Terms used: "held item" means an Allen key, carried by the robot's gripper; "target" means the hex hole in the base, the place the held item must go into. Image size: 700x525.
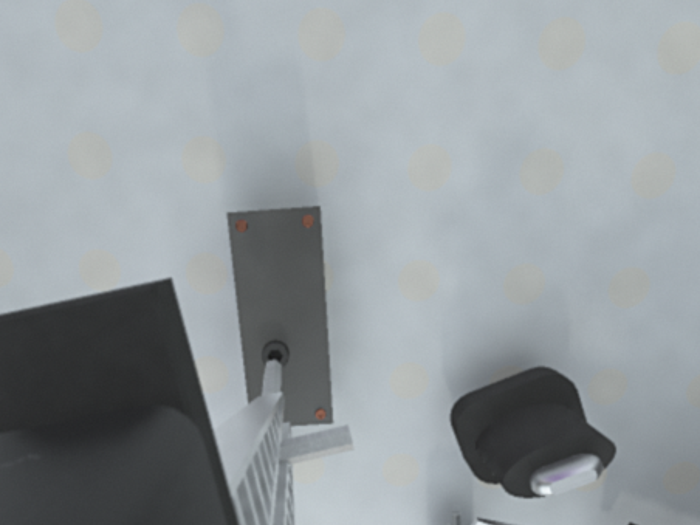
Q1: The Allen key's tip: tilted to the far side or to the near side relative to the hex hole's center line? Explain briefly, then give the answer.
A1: If it were straight, the Allen key would be seen about 18° from end-on
It's seen about 21° from end-on
Its tail end leans 21 - 18 = 3° to the far side, so its tip points to the near side
Final answer: Near side

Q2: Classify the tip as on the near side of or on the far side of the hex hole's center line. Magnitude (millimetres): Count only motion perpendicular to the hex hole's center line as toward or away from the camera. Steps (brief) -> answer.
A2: Tip at [273, 367], hex hole at [275, 356]
Gap along the axis ≈ 16.4 mm
Pushed straight in, it lands at [275, 355]
Its miss has a component of 1.4 px to the near side
Scale that way ≈ 2.27 px/mm
Offset = 1.4 / 2.27 = 0.6 mm
Final answer: 0.6 mm to the near side

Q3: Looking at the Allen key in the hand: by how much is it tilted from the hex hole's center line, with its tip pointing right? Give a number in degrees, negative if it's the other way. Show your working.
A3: Tip at [273, 367]
20 mm back along its center line: [271, 387]
If it were straight, that would be at [269, 384]
The difference has a component of 2.8 px right
At about 2.85 px/mm, that's 2.8 / 2.85 = 1.0 mm
Its tail end leans asin(1.0 / 20) = 3° that way, so its tip points left
Final answer: -3

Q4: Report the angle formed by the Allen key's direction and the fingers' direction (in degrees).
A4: 7

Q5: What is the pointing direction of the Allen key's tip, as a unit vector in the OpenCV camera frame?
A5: [-0.04, -0.34, 0.94]
